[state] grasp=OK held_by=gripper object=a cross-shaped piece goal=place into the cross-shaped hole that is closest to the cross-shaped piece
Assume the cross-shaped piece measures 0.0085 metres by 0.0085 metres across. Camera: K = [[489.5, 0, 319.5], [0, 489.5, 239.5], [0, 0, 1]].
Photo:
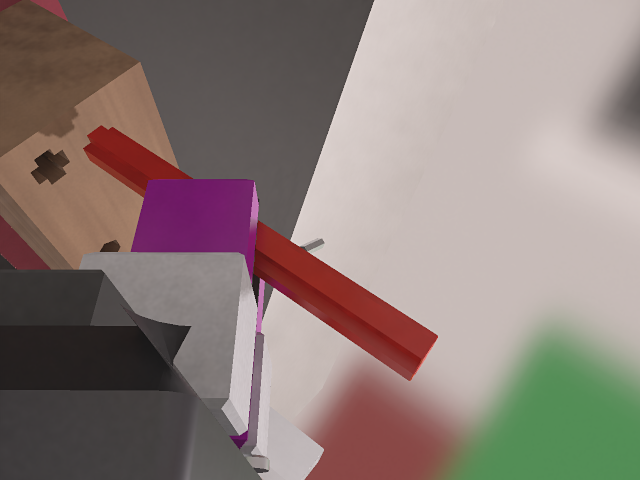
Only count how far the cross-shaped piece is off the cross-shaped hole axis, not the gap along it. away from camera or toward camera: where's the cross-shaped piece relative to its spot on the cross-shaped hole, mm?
away from camera, 1 mm

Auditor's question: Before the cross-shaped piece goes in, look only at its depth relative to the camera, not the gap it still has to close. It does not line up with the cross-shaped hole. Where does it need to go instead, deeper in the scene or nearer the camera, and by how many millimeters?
Nearer the camera, 1 mm

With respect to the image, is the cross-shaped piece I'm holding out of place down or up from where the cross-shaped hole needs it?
up
